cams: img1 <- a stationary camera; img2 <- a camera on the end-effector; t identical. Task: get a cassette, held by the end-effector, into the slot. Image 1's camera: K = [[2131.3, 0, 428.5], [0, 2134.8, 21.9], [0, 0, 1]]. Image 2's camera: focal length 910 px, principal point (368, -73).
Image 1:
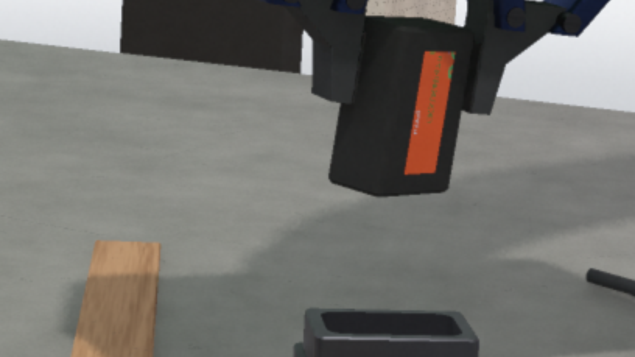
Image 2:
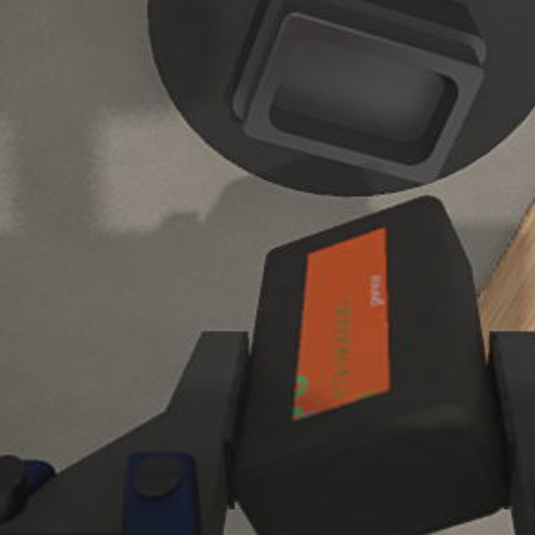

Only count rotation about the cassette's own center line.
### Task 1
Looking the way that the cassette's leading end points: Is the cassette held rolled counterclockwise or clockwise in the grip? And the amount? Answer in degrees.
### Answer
23° counterclockwise
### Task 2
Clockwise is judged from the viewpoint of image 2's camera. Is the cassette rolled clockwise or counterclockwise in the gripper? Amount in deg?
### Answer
23° counterclockwise
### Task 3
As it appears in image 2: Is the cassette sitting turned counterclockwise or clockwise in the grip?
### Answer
Counterclockwise
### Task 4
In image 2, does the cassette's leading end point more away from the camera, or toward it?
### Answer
Away
